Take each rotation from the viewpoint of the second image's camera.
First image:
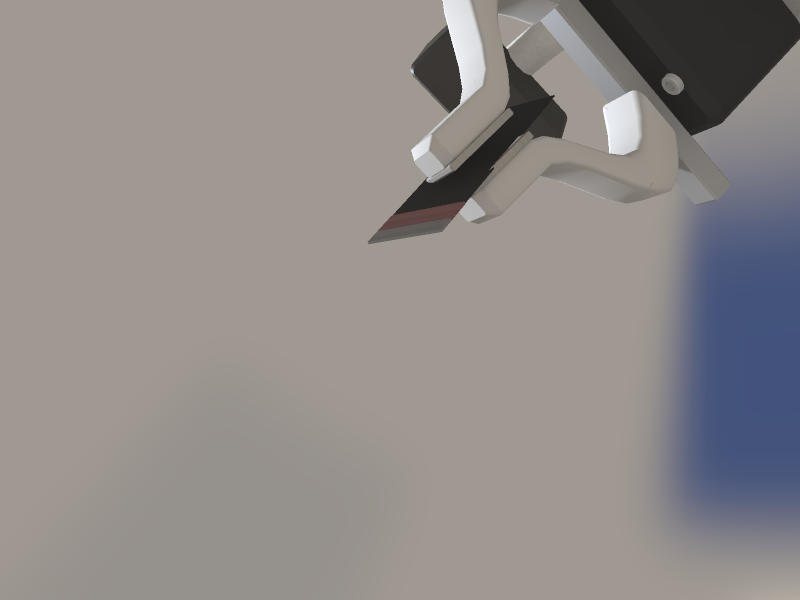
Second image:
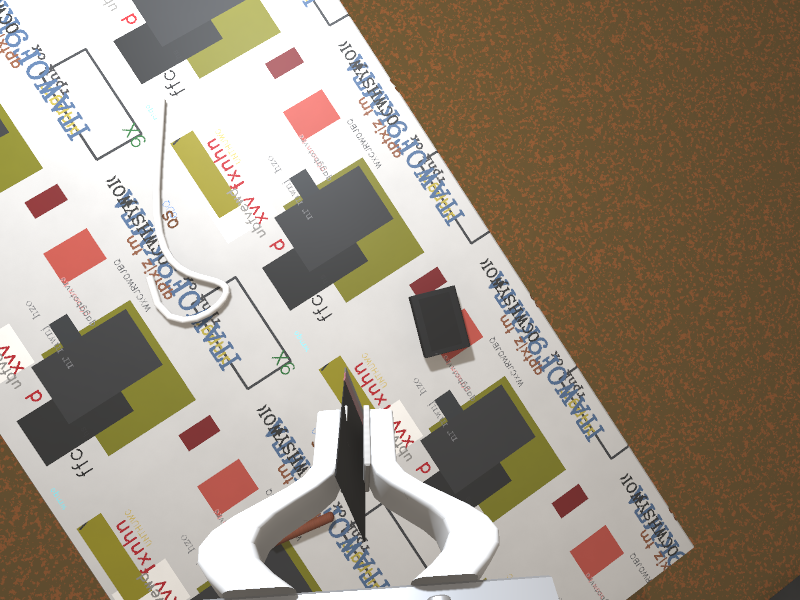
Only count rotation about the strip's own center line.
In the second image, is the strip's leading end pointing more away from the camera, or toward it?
Away
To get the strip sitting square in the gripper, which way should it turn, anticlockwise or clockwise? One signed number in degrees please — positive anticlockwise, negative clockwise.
-20
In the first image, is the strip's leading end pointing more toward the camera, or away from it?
Toward
